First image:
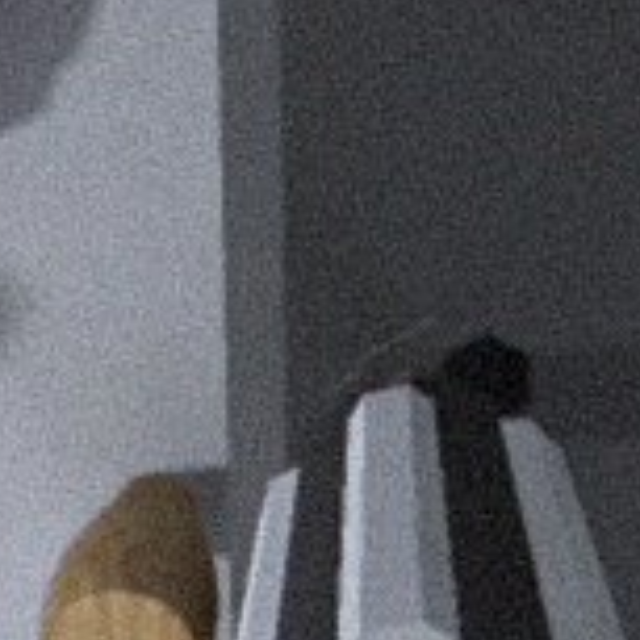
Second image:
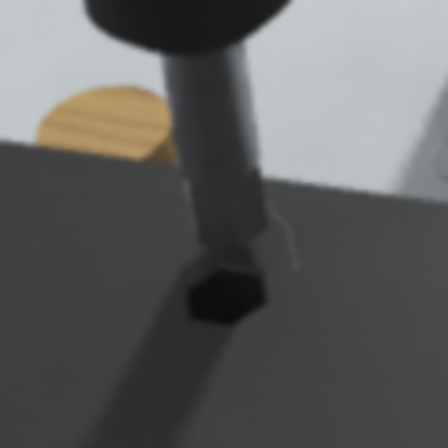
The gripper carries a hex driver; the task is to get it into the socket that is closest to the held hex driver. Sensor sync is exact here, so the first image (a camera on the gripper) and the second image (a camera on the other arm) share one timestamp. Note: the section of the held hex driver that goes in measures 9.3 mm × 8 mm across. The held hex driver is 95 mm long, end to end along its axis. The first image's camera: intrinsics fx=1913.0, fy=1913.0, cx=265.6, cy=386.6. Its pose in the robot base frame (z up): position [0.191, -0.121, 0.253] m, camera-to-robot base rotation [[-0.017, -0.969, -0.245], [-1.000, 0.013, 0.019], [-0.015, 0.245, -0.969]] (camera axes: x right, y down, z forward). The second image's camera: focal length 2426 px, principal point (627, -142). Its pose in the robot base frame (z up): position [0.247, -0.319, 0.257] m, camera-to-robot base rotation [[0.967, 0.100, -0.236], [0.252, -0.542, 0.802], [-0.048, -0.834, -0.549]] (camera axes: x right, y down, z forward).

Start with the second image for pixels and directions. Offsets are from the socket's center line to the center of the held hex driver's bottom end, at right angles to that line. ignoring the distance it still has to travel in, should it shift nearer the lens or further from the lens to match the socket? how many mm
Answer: nearer the lens, 7.5 mm
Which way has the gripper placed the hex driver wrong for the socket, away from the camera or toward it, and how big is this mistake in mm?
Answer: Away from the camera, 7.5 mm.
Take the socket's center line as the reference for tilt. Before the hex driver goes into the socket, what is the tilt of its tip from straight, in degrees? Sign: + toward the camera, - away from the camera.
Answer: +2°
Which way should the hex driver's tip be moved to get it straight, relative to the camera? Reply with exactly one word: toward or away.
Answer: away
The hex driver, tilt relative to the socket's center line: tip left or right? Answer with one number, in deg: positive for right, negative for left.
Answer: -1
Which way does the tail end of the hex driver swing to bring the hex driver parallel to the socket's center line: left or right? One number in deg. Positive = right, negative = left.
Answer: -1
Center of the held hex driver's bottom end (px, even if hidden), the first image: (413, 410)
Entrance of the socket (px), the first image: (486, 381)
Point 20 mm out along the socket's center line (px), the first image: (508, 436)
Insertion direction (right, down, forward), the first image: [0.02, -0.25, 0.97]
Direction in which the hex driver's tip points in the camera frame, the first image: [0.06, -0.25, 0.97]
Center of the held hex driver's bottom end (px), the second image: (230, 228)
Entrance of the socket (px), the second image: (226, 294)
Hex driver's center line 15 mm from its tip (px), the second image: (213, 123)
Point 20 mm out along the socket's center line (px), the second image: (200, 157)
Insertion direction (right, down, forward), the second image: [0.05, 0.83, 0.55]
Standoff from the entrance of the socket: 2.9 mm
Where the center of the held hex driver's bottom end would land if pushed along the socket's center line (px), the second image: (233, 247)
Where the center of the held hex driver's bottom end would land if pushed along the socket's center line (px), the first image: (412, 403)
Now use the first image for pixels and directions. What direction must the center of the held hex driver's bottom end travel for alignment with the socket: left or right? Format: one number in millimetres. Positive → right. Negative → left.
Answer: +7.7
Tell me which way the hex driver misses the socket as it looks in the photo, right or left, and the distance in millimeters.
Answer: Left, 7.7 millimeters
